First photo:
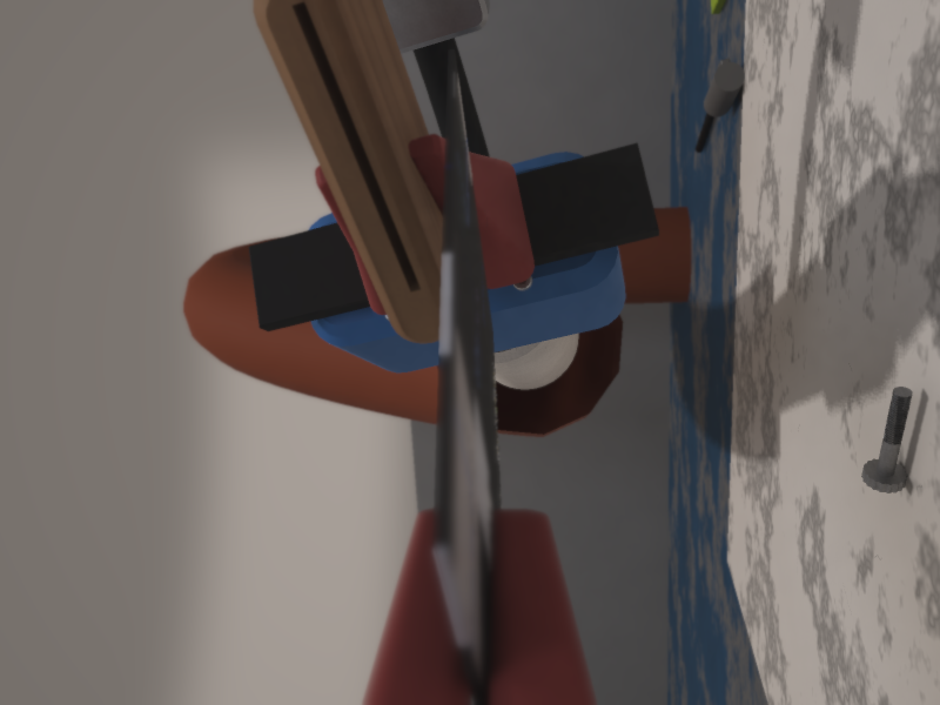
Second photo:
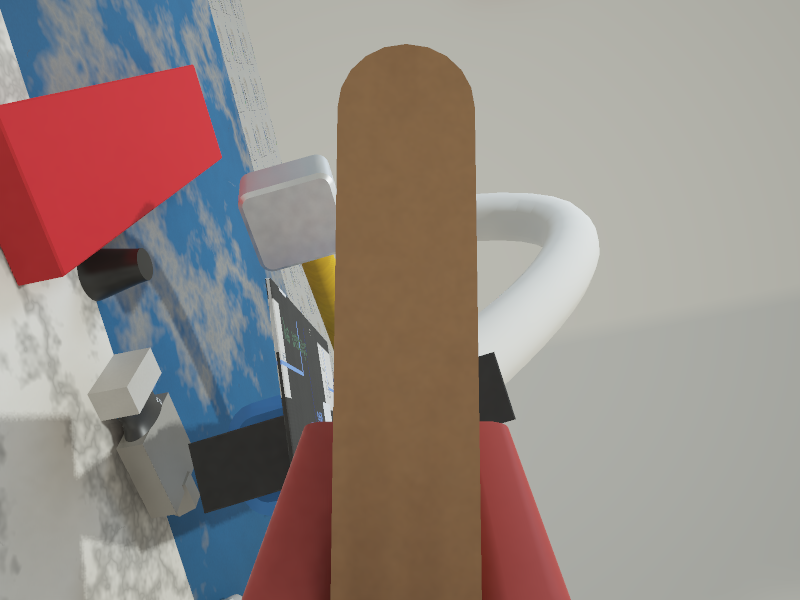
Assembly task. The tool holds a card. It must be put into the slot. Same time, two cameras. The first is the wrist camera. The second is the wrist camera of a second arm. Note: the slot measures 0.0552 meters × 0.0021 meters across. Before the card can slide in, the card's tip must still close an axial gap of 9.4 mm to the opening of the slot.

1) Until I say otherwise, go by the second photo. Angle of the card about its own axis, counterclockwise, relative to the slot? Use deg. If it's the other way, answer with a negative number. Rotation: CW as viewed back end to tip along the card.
-10
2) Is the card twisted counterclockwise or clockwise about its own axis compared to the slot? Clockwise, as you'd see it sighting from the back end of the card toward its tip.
clockwise
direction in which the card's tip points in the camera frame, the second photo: [0.00, -0.19, -0.98]
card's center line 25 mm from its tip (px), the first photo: [475, 301]
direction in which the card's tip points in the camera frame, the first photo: [-0.01, -0.66, 0.75]
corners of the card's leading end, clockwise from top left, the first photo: [449, 58], [455, 57], [492, 325], [487, 326]
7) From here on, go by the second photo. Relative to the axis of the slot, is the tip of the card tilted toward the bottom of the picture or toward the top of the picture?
up
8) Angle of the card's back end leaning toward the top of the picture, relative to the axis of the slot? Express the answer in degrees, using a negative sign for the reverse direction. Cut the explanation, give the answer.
-3
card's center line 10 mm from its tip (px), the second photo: [298, 439]
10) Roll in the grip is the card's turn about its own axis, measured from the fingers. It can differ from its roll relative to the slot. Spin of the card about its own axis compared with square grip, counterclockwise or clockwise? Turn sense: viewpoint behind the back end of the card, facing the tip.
counterclockwise
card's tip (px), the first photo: [473, 208]
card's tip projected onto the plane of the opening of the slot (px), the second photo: [278, 443]
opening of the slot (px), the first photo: [364, 163]
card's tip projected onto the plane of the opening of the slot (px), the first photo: [473, 182]
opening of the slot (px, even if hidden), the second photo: [395, 383]
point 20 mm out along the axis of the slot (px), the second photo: [397, 385]
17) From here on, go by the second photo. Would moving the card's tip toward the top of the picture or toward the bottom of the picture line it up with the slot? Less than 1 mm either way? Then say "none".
up
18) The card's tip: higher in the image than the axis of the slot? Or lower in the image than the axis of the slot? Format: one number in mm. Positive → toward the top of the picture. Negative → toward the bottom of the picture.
-8.7
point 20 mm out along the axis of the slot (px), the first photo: [350, 222]
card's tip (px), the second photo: [289, 439]
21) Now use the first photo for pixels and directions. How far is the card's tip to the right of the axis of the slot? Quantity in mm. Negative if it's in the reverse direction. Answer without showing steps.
19.3
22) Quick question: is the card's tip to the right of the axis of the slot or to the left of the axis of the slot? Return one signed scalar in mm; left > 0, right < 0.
-19.3
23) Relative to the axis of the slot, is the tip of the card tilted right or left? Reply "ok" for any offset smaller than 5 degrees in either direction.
ok
